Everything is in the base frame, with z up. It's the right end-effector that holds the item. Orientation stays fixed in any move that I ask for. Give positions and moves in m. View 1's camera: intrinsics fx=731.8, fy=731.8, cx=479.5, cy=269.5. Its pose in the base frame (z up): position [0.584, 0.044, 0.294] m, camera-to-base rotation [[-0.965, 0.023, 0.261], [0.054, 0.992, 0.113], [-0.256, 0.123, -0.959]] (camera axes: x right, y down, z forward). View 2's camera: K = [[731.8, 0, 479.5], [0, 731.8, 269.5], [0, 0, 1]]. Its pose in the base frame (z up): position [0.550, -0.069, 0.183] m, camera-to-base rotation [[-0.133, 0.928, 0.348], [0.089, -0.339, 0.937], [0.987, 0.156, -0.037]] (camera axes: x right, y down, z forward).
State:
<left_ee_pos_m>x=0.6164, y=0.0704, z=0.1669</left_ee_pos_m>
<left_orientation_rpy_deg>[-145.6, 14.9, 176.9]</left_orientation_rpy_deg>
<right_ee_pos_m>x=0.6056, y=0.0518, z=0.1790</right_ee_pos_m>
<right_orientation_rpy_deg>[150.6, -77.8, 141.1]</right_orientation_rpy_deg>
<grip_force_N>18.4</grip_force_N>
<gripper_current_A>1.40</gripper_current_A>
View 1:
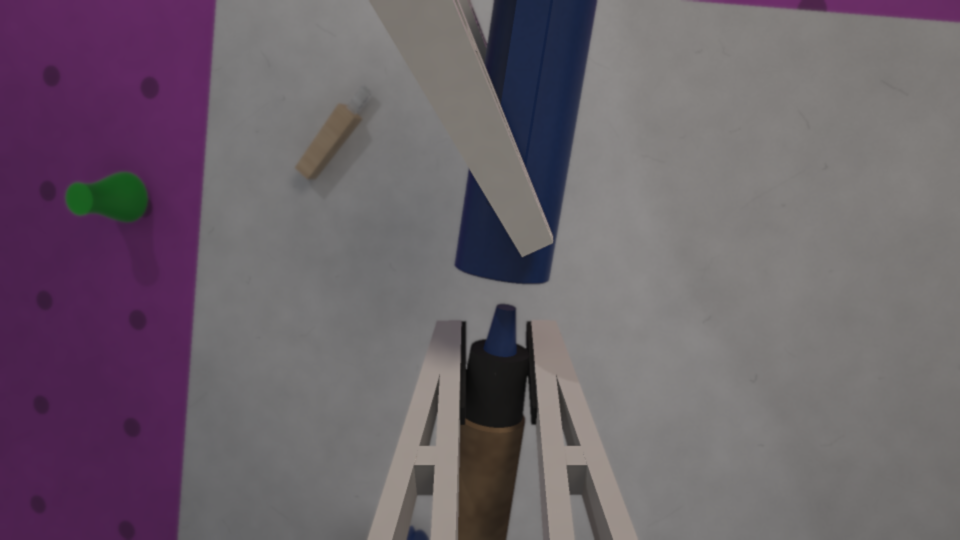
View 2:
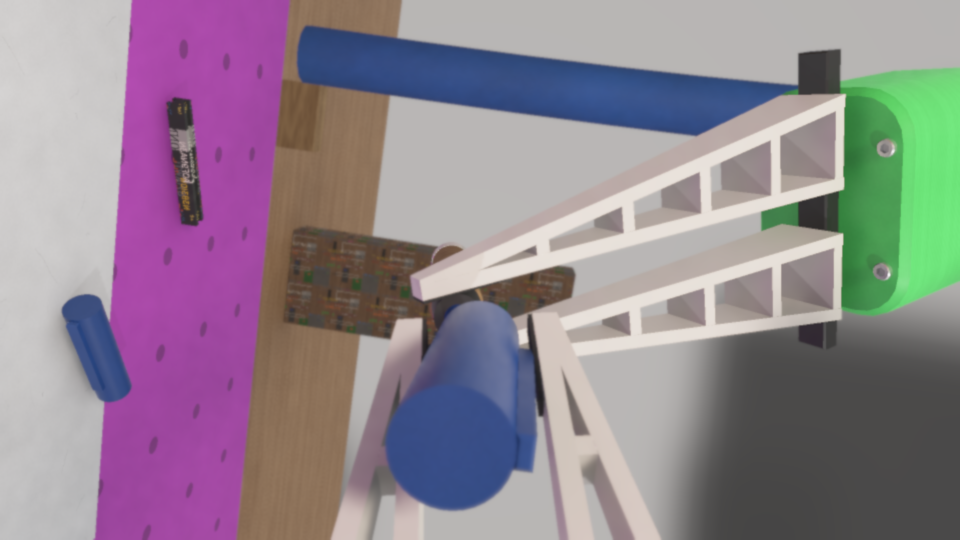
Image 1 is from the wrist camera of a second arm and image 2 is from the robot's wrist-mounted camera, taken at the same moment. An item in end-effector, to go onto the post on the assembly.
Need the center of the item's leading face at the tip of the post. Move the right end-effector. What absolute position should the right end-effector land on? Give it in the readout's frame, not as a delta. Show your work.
Now at x=0.6056, y=0.0518, z=0.1790
Move by x=0.0006, y=0.0063, z=-0.0046
x: 0.6056 + 0.0006 = 0.6062
y: 0.0518 + 0.0063 = 0.0581
z: 0.1790 - 0.0046 = 0.1744
Answer: x=0.6062, y=0.0581, z=0.1744
